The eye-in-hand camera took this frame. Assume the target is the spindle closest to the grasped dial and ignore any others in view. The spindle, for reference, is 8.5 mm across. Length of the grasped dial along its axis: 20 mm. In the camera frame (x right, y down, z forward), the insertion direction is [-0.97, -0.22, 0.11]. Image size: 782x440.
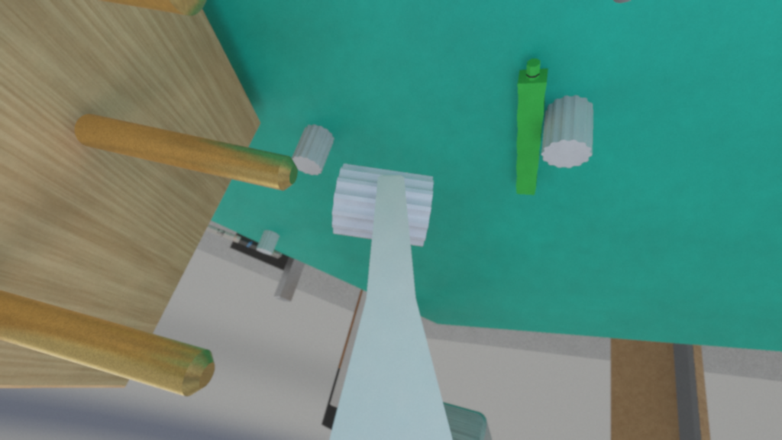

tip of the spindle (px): (293, 174)
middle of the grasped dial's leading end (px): (339, 198)
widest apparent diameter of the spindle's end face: 19 px
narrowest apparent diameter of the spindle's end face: 8 px
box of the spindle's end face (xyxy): [289, 165, 297, 184]
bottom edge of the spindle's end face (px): (291, 184)
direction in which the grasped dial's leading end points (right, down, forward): [-0.99, -0.14, 0.01]
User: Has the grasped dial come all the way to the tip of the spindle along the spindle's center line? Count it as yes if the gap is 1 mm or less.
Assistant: no
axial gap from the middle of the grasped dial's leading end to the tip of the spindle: 13.1 mm
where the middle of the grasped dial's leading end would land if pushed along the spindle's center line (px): (287, 187)
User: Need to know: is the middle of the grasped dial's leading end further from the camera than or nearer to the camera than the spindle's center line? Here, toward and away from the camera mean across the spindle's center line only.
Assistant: nearer
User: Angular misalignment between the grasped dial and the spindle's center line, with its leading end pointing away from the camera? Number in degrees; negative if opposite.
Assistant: -6
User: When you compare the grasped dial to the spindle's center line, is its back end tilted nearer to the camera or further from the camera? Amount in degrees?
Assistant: further, 6°
